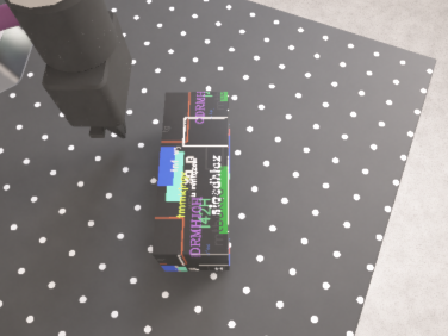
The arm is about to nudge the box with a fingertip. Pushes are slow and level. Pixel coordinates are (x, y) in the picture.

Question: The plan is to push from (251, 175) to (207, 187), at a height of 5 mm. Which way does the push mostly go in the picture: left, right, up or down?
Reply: left

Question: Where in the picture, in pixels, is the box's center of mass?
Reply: (197, 180)

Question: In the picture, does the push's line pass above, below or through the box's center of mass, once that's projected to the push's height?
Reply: Through it

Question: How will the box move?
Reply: It slides along with almost no turn.
